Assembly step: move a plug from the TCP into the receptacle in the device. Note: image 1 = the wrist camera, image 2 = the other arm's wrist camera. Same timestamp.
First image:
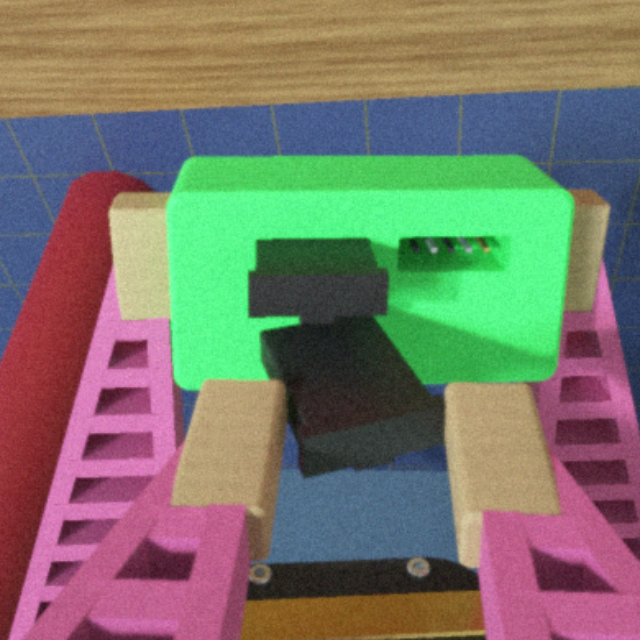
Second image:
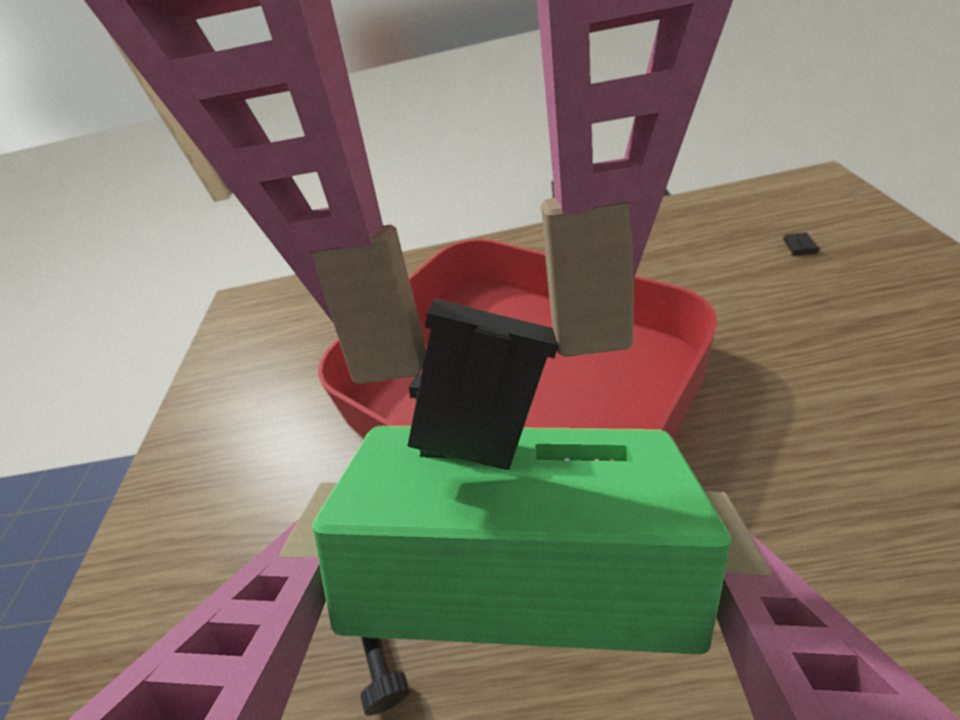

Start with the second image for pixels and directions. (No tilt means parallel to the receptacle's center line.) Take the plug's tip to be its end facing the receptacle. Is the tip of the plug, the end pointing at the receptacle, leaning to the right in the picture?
No
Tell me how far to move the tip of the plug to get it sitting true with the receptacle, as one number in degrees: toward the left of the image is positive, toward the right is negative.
-15°
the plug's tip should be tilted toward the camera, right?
yes
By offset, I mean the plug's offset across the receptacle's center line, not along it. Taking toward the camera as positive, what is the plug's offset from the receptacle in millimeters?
9.3 mm
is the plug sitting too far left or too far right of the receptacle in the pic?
too far left
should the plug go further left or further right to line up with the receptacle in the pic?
further right
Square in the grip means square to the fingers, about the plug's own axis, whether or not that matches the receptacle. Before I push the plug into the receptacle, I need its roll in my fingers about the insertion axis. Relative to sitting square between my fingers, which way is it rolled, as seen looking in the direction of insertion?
Clockwise
